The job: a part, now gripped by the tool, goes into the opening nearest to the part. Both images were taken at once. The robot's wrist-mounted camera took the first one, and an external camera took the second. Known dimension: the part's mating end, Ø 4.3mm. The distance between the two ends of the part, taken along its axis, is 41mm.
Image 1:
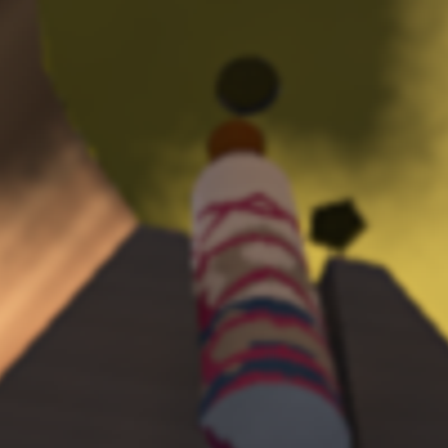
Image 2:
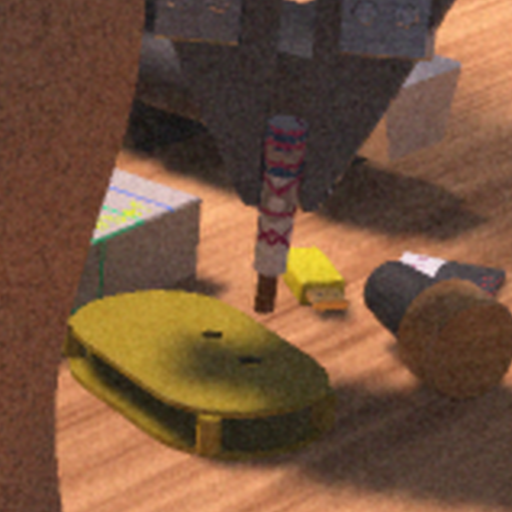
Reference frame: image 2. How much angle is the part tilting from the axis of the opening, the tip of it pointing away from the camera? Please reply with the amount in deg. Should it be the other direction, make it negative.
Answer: +1

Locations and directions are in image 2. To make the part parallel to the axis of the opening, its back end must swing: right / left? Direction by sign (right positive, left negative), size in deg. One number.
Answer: -3

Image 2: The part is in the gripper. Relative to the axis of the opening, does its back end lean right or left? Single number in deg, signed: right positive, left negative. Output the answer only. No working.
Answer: +3
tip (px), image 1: (236, 145)
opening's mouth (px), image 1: (247, 86)
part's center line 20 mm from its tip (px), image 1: (250, 271)
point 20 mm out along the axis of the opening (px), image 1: (275, 198)
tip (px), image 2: (263, 310)
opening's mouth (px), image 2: (250, 360)
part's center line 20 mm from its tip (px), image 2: (275, 220)
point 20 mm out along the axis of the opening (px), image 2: (257, 270)
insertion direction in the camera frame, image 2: [-0.06, 0.90, 0.44]
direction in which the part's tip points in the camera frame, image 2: [-0.11, 0.89, 0.45]
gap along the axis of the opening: 11.3 mm
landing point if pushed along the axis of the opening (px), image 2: (259, 361)
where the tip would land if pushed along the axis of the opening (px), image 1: (223, 85)
